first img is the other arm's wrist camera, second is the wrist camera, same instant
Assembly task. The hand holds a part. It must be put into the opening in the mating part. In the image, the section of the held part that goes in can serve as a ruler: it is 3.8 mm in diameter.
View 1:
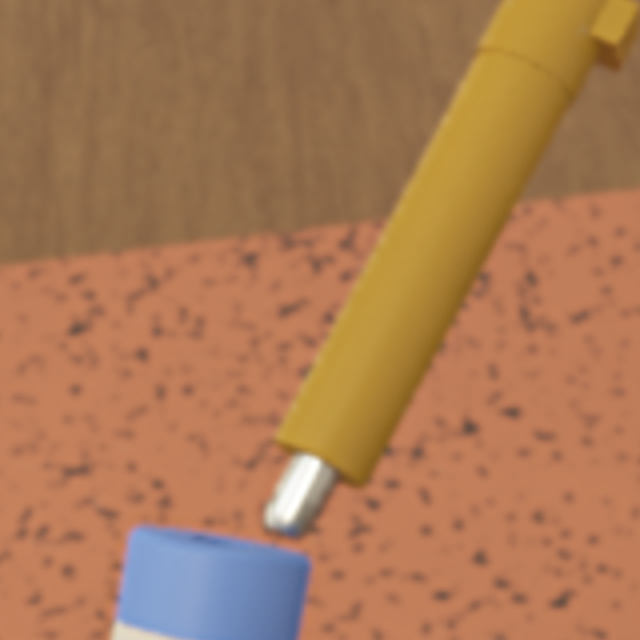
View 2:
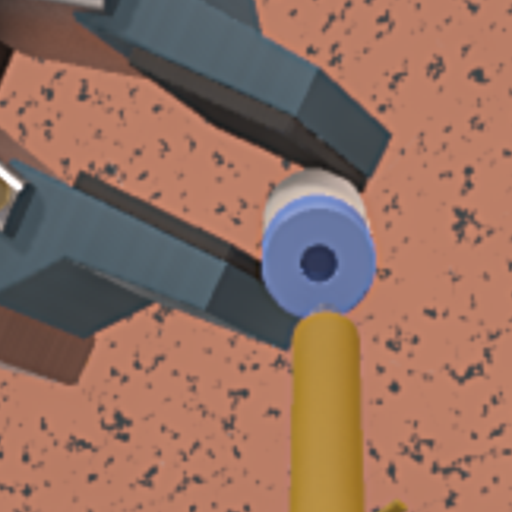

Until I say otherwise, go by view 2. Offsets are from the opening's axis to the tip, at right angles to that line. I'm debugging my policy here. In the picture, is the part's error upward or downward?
Downward
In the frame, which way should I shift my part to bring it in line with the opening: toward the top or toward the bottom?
top
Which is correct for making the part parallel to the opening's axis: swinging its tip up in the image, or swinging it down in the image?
Down
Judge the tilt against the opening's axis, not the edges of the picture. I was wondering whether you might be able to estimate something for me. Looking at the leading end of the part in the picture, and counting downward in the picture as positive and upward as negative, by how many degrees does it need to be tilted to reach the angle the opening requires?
+20°
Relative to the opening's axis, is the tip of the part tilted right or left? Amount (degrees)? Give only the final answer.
Right, 1 degree
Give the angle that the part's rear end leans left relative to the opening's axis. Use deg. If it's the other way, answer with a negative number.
1
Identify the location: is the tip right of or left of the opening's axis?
Right
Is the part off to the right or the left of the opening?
It's off to the right.
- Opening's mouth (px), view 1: (222, 542)
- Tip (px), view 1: (282, 533)
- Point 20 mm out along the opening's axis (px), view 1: (272, 253)
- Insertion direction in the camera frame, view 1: [-0.17, 0.96, 0.20]
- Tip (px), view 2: (326, 312)
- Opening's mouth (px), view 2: (319, 263)
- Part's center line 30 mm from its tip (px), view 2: (327, 480)
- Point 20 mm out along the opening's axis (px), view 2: (323, 305)
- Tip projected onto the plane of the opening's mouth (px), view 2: (325, 310)
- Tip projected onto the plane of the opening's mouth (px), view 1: (280, 548)
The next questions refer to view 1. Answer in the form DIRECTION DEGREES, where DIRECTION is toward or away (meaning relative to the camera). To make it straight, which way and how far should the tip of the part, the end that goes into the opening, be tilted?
away 9
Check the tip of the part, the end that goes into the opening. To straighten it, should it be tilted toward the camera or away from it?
Away from it
